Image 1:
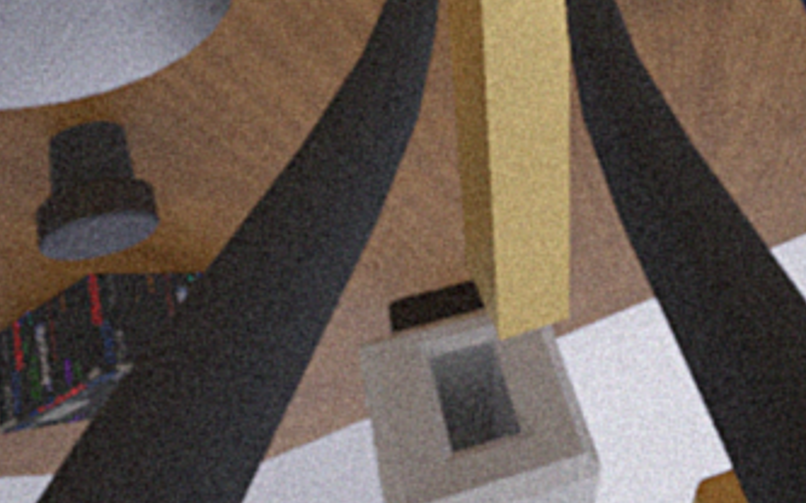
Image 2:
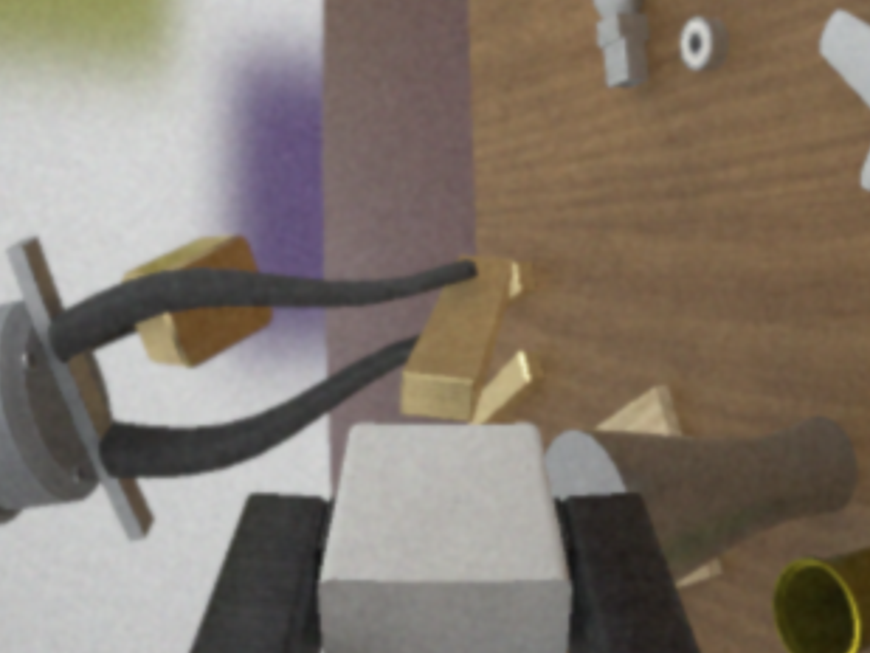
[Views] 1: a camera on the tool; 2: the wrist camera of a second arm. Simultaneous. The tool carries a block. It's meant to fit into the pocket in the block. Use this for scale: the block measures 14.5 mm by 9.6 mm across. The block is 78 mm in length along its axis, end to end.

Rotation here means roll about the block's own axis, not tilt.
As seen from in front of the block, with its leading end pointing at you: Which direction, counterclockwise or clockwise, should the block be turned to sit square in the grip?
Counterclockwise
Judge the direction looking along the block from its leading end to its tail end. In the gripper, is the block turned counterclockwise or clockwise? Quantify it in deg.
Clockwise, 20 deg
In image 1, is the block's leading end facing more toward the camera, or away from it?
Away
